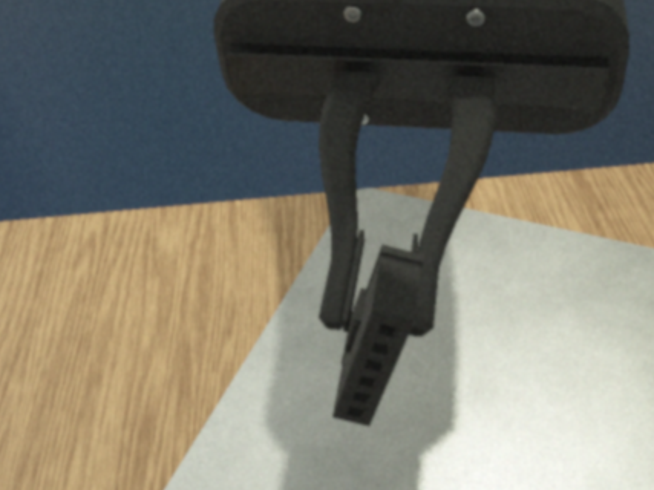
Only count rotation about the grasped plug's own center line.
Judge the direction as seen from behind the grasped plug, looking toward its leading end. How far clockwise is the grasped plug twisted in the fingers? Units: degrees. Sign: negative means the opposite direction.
-15
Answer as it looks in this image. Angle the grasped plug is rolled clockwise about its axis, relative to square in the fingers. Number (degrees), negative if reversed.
15
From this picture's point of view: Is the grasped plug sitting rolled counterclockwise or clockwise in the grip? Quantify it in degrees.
clockwise, 15°
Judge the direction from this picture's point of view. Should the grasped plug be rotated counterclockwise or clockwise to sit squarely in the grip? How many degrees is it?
counterclockwise, 15°
